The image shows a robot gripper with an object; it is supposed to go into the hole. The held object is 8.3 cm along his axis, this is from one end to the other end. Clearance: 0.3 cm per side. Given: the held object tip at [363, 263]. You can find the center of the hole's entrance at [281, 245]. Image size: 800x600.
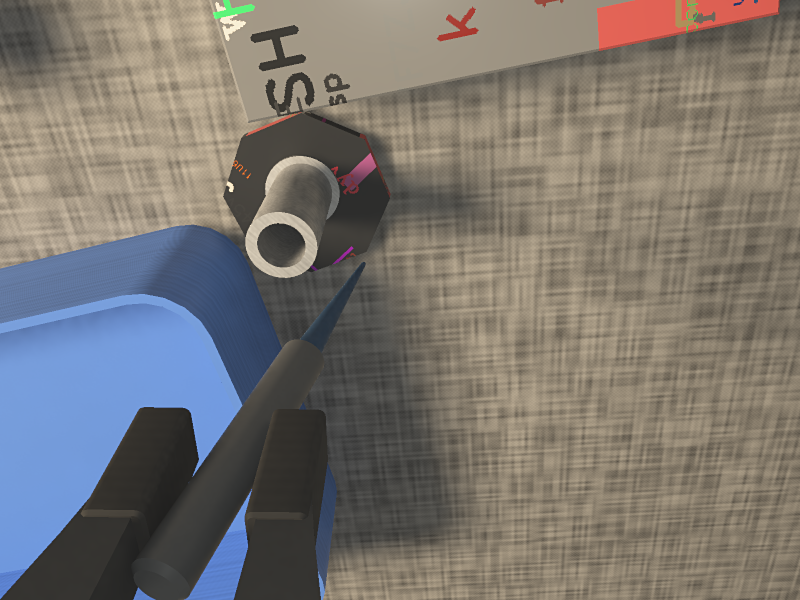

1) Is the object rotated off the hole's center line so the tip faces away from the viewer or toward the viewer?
toward
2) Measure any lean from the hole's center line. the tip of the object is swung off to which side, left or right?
right
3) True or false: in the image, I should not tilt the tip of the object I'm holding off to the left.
False
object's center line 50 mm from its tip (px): [270, 409]
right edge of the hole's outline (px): [305, 251]
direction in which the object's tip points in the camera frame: [0.26, -0.52, 0.81]
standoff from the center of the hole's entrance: 3.1 mm
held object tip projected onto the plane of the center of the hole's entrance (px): [364, 257]
